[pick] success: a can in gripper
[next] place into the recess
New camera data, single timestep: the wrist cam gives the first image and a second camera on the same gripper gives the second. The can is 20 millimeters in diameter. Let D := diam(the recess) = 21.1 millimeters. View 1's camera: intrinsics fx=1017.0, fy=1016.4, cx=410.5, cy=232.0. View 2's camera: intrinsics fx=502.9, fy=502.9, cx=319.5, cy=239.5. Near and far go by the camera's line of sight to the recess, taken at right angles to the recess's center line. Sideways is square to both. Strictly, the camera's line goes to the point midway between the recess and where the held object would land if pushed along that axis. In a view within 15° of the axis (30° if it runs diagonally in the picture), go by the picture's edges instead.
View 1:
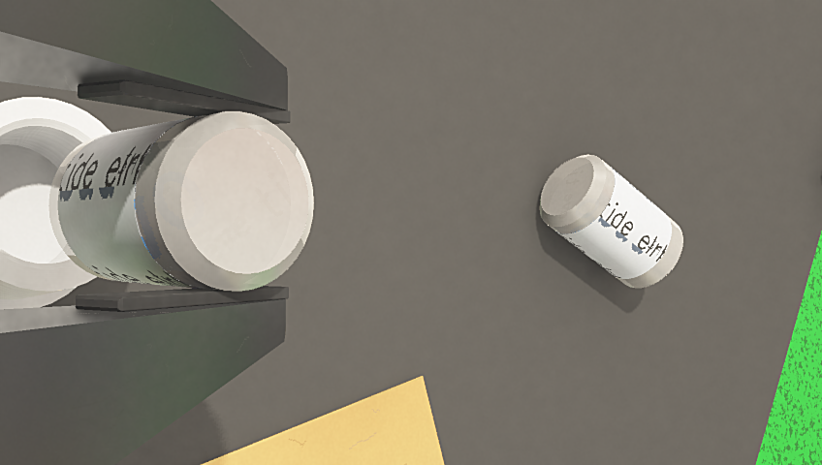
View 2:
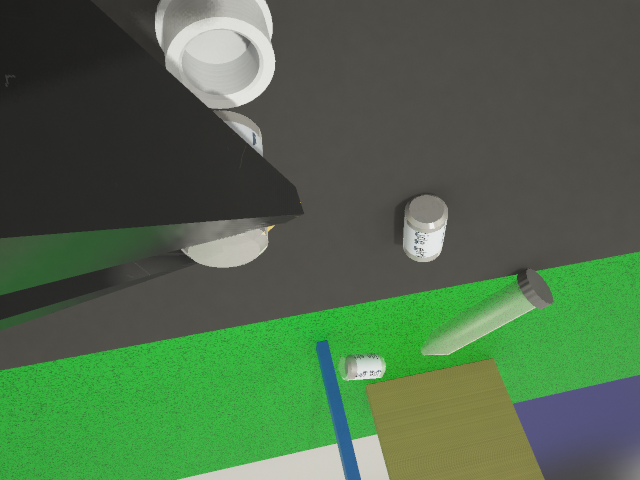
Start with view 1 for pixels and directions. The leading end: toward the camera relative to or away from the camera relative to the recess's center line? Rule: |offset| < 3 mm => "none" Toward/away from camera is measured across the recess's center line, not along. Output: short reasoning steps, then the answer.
View 1: leading end at (116, 207), recess at (46, 193)
View 2: leading end at (222, 132), recess at (221, 66)
Let g be the gap along the axis, d the offset away from view 1's camera, and s the offset downward in view 1
s ≈ 5.5 mm
In view 1 it looks 7.4 mm out along the axis: 0.38 g + 0.92 d - 0.04 s = 7.4
In view 2 it looks 15.9 mm out along the axis: 0.61 g + 0.41 d + 0.68 s = 15.9
Solving: g = 19.9 mm, d = 0.1 mm
So: none

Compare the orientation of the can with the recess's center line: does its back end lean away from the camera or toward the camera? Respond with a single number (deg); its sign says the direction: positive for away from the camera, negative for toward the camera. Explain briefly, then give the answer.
Leading end at (116, 207)
30 mm back along its center line: (224, 202)
If it were straight, that would be at (226, 168)
The difference has a component of 13.6 px toward the camera
At about 7.6 px/mm, that's 13.6 / 7.6 = 1.8 mm
Its back end leans asin(1.8 / 30) = 3° that way, so its leading end points away from the camera
So: -3

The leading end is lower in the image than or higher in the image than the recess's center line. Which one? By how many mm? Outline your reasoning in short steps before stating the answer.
Leading end at (116, 207), recess at (46, 193)
Gap along the axis ≈ 19.9 mm
Pushed straight in, it lands at (61, 226)
Its miss has a component of 36.8 px down in the image
Scale that way ≈ 6.7 px/mm
Offset = 36.8 / 6.7 = 5.5 mm
So: lower, 5.5 mm

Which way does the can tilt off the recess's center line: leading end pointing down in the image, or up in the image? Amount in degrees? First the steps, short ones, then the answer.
Leading end at (116, 207)
30 mm back along its center line: (224, 202)
If it were straight, that would be at (226, 168)
The difference has a component of 30.6 px down in the image
At about 8.83 px/mm, that's 30.6 / 8.83 = 3.5 mm
Its back end leans asin(3.5 / 30) = 7° that way, so its leading end points up in the image
So: up, 7°
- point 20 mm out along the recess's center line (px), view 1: (99, 169)
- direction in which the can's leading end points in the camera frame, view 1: [-0.63, 0.00, 0.77]
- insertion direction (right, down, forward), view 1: [-0.64, 0.13, 0.76]
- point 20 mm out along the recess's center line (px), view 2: (230, 117)
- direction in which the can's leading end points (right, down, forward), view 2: [-0.10, -0.87, 0.48]
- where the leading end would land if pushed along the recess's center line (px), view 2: (214, 82)

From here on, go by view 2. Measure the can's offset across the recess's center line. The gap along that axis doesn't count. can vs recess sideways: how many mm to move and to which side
2.6 mm, right

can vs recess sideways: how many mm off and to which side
2.6 mm, left

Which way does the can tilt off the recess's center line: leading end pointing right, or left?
right
